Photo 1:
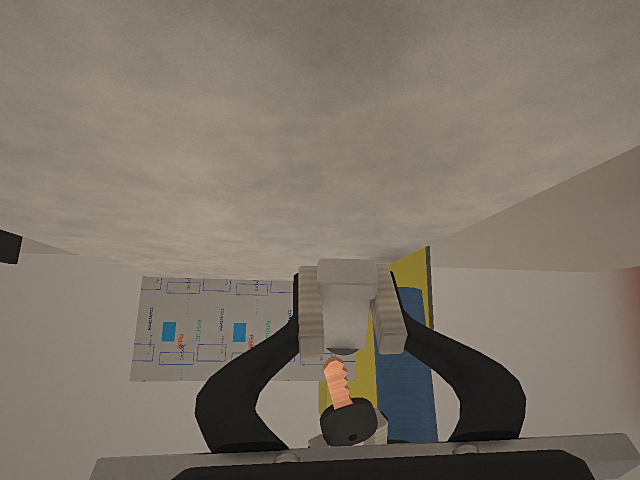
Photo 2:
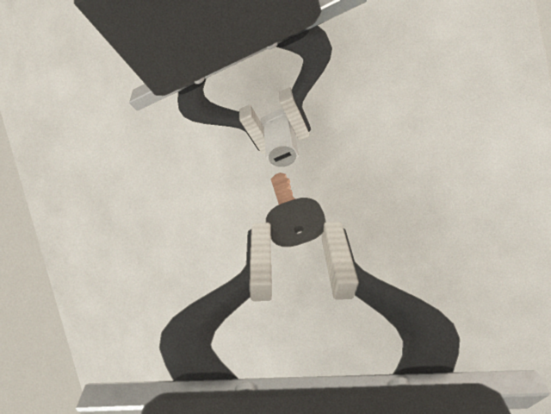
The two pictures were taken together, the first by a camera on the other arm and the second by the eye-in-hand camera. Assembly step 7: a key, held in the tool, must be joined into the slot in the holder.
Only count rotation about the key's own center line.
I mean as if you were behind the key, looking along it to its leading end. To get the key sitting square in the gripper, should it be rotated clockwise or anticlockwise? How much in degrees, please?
Clockwise, 16 deg
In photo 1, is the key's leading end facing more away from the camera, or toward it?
Toward
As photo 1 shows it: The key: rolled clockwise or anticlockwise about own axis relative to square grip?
Clockwise
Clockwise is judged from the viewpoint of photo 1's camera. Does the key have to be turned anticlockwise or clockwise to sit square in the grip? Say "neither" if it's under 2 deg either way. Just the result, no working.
Anticlockwise
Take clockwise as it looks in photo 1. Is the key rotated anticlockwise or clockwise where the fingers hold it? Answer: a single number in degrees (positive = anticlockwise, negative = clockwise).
-16
